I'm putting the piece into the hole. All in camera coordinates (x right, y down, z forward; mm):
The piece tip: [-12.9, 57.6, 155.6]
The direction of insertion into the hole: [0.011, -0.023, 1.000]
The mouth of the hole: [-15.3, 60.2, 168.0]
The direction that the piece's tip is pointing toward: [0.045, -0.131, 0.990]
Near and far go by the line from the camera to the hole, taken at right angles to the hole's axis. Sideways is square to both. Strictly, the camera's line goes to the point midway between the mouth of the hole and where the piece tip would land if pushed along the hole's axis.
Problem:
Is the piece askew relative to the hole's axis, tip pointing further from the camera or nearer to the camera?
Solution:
nearer

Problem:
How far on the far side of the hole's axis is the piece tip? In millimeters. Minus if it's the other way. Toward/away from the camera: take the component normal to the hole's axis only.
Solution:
-3.4

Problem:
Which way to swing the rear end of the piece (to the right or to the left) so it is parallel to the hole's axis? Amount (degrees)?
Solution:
0°

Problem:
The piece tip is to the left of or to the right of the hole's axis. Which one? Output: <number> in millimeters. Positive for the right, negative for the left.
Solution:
1.8
